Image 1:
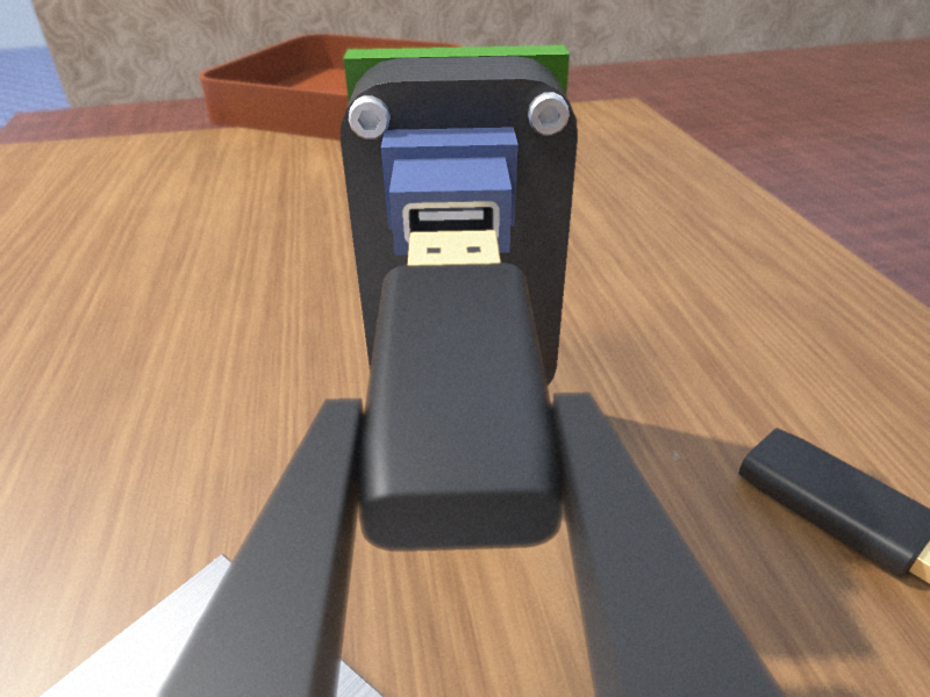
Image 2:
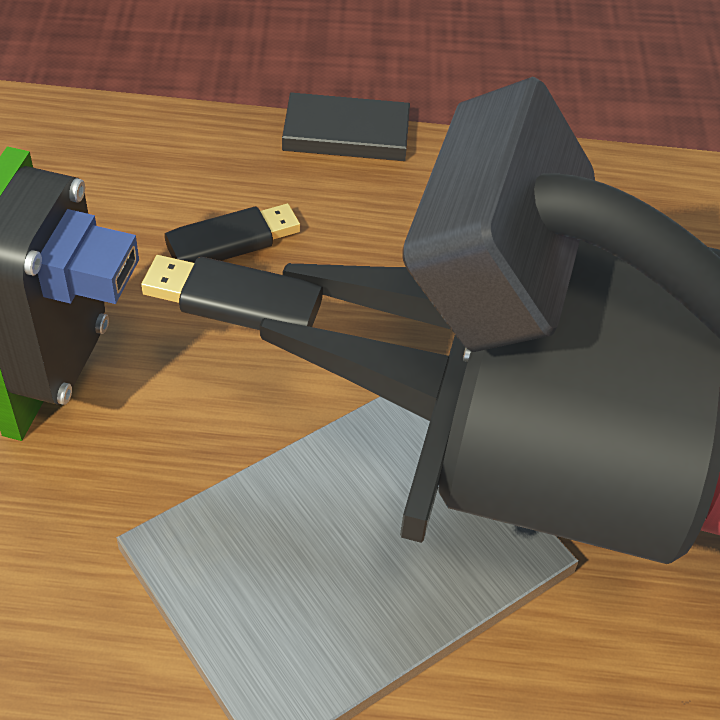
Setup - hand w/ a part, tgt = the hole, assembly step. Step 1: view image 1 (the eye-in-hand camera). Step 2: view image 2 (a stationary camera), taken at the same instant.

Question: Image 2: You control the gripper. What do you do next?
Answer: It's lined up and straight, so guide it straight in.
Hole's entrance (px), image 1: [451, 223]
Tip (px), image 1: [453, 245]
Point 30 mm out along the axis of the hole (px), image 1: [453, 341]
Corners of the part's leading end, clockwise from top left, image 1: [410, 231], [496, 229], [495, 258], [412, 260]
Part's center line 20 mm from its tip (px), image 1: [455, 325]
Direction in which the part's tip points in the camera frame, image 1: [-0.03, -0.60, 0.80]
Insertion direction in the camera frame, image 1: [-0.03, -0.60, 0.80]
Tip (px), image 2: [149, 274]
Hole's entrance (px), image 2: [125, 269]
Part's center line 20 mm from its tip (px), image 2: [216, 289]
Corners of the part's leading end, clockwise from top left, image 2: [156, 254], [157, 264], [142, 294], [140, 283]
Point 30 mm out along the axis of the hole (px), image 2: [226, 293]
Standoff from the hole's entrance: 7 mm
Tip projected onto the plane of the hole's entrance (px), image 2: [126, 268]
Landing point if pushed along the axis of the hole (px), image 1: [453, 223]

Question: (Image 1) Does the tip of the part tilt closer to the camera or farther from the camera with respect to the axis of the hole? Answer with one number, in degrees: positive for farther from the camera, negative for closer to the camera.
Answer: 0.3
